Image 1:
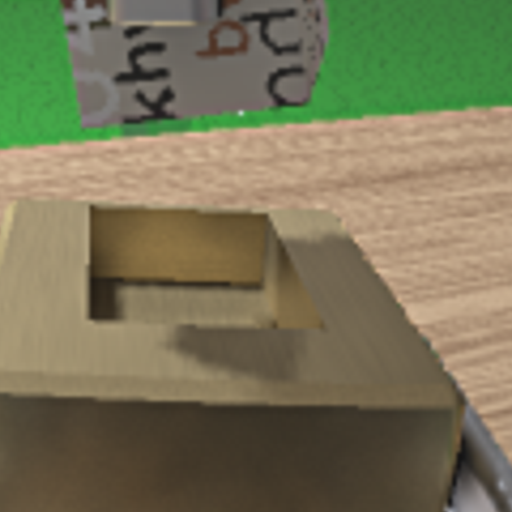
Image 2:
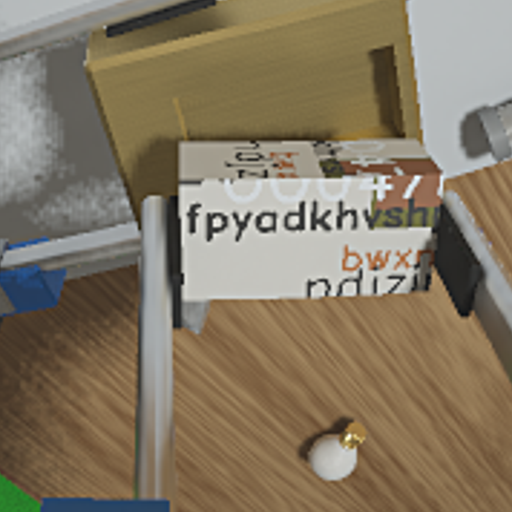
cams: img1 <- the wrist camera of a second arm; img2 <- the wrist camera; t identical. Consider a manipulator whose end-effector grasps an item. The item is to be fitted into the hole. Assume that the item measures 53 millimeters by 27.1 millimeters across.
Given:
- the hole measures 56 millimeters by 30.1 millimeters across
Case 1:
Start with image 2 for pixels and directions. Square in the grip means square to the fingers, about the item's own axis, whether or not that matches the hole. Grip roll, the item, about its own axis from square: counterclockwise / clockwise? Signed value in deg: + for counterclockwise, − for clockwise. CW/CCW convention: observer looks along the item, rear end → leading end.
1

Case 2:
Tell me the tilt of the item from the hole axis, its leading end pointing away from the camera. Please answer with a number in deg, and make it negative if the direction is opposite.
11

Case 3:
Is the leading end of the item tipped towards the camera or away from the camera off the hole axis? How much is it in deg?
Away, 11 deg

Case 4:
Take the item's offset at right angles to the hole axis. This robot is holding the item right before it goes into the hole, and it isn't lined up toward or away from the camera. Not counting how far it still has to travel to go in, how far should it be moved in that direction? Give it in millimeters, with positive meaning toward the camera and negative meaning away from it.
+2 mm

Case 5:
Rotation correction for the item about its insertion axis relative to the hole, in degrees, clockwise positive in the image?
-14

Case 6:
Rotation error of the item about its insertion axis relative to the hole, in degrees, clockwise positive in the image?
+14

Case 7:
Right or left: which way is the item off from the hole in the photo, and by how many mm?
Left, 5 mm
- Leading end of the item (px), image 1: (223, 75)
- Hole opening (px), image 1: (191, 258)
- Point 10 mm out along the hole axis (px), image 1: (196, 192)
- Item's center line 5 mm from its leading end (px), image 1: (218, 39)
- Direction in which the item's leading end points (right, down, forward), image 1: [0.18, 0.96, 0.21]
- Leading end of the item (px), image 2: (298, 197)
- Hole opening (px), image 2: (294, 123)
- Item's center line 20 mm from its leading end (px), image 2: (310, 237)
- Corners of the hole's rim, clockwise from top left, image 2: (173, 99), (393, 44), (406, 145), (201, 196)
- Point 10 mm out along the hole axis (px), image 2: (302, 143)
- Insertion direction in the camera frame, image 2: [-0.03, -0.44, 0.90]
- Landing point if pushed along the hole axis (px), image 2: (279, 135)
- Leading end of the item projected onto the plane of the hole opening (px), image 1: (210, 268)
